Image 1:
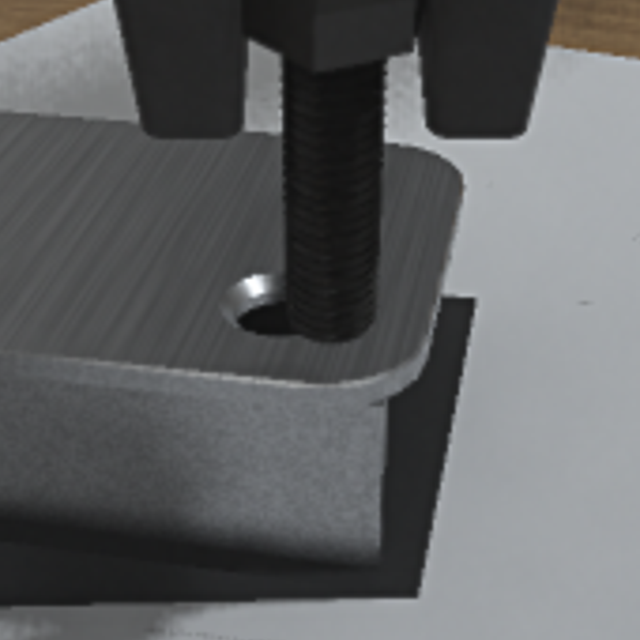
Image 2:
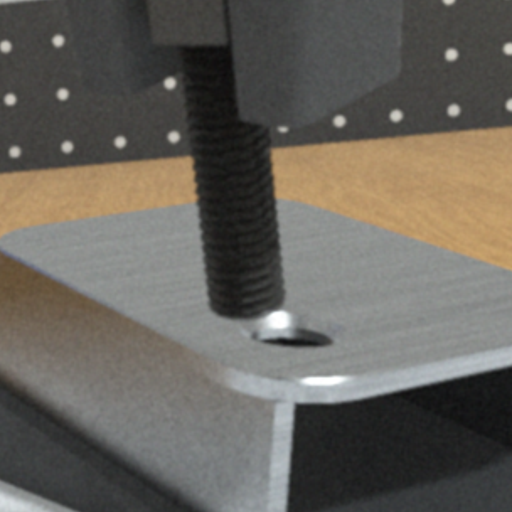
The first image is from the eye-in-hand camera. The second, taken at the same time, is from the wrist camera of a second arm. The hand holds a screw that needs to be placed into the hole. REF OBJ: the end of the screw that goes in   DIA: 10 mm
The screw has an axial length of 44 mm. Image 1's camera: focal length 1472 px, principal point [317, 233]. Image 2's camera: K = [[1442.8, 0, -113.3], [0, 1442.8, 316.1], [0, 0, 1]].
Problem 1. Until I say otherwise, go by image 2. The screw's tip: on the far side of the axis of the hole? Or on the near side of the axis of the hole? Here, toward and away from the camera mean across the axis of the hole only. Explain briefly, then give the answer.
Image 2: tip at [247, 303], hole at [292, 329]
Image 1: tip at [331, 314], hole at [281, 303]
Let g be the gap along the axis, d the offset away from image 2's camera, and s the offset to the right in image 2
s ≈ -6.1 mm
In image 2 it looks 2.9 mm out along the axis: 0.95 g + 0.32 d = 2.9
In image 1 it looks 5.3 mm across the axis (right is positive): -0.6 d + 0.8 s = 5.3
Solving: g = 8.8 mm, d = -17.0 mm
=> Near side
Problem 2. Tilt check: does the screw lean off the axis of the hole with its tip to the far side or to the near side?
Far side
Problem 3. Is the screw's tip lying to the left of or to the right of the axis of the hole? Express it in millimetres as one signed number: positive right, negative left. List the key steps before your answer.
Tip at [247, 303], hole at [292, 329]
Gap along the axis ≈ 8.9 mm
Pushed straight in, it lands at [242, 368]
Its miss has a component of 46.8 px left
Scale that way ≈ 7.63 px/mm
Offset = 46.8 / 7.63 = 6.1 mm
=> -6.1
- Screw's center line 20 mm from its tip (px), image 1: [332, 168]
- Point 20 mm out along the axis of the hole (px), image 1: [279, 152]
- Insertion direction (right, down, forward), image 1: [0.00, 0.88, 0.47]
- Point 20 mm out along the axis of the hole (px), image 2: [303, 190]
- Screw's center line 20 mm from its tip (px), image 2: [231, 160]
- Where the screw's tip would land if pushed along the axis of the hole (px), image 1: [331, 383]
